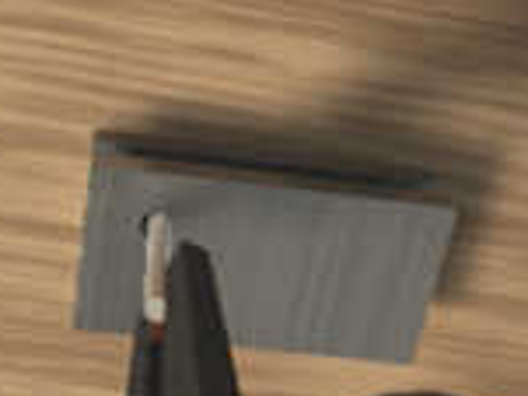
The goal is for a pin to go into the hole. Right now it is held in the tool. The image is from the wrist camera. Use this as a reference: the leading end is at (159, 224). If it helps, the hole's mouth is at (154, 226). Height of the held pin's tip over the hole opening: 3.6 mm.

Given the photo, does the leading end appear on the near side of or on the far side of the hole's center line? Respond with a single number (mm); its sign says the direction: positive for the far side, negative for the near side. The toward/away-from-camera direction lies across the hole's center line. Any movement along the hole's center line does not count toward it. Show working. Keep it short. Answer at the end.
Leading end at (159, 224), hole at (154, 226)
Gap along the axis ≈ 3.6 mm
Pushed straight in, it lands at (159, 217)
Its miss has a component of 8.9 px to the near side
Scale that way ≈ 4.33 px/mm
Offset = 8.9 / 4.33 = 2.1 mm
=> -2.1
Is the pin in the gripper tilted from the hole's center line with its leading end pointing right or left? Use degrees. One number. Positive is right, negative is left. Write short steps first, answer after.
Leading end at (159, 224)
30 mm back along its center line: (157, 290)
If it were straight, that would be at (165, 294)
The difference has a component of 7.2 px left
At about 5.54 px/mm, that's 7.2 / 5.54 = 1.3 mm
Its tail end leans asin(1.3 / 30) = 2° that way, so its leading end points right
=> 2
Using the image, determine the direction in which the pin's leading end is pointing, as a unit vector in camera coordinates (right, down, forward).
[0.00, -0.44, 0.90]
